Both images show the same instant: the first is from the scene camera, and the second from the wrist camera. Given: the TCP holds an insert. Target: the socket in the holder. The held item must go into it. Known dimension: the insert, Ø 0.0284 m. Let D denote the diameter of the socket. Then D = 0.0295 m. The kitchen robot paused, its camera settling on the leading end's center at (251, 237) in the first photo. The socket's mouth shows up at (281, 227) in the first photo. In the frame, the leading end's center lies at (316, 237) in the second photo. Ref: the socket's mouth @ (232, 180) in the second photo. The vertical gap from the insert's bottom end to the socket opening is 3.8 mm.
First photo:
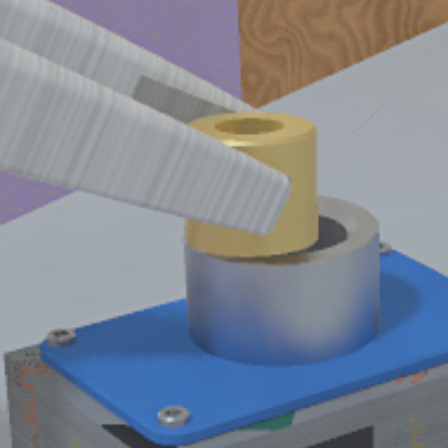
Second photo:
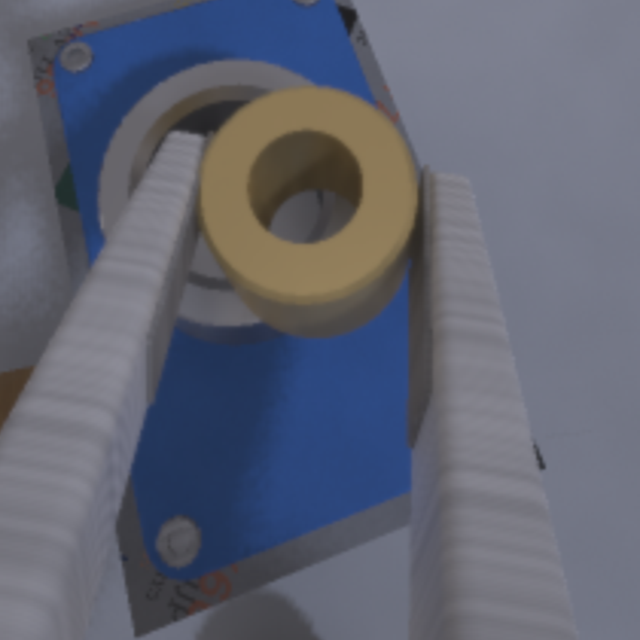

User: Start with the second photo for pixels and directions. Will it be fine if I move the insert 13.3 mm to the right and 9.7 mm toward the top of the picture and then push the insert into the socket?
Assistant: No. That move goes the wrong way. Swing the insert's top 5.0° to the right and 2.3° toward the bottom of the picture, pivoting on its leading end. Move the insert 13.3 mm to the left and 9.7 mm toward the top of the picture. Then guide it straight in.

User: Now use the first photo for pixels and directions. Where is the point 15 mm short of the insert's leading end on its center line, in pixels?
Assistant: (250, 169)

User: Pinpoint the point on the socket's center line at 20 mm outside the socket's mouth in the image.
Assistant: (277, 141)

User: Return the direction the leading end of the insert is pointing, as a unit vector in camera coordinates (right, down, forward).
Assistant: [0.01, 0.95, 0.31]

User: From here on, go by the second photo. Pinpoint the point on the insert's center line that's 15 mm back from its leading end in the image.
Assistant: (310, 207)

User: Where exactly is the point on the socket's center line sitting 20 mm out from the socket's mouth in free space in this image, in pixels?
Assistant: (224, 139)

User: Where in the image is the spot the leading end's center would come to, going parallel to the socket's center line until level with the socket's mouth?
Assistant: (316, 243)

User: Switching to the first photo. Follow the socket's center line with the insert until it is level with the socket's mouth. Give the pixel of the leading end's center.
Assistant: (252, 253)
